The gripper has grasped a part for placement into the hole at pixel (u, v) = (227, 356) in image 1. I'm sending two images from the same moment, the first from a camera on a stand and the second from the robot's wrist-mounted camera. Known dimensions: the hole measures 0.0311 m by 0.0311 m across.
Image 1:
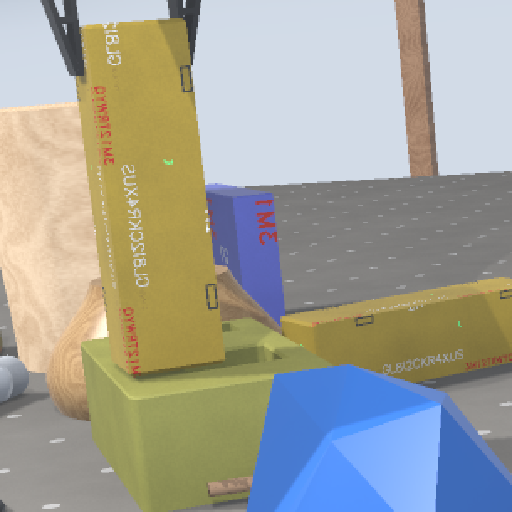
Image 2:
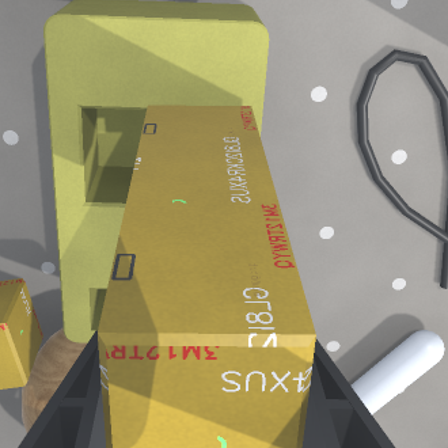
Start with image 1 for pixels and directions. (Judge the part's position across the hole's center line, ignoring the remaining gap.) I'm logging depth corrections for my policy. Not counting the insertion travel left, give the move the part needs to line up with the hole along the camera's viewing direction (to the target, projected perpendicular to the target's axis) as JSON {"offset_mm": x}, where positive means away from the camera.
{"offset_mm": 7.1}
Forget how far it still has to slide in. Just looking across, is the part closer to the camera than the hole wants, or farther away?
closer
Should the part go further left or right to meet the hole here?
right
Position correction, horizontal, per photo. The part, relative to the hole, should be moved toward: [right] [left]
Right
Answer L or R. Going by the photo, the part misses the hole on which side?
L
